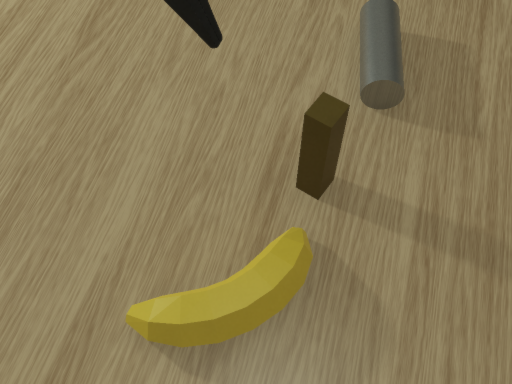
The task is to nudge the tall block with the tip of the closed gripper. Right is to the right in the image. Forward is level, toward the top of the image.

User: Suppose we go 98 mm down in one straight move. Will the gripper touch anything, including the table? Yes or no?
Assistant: No
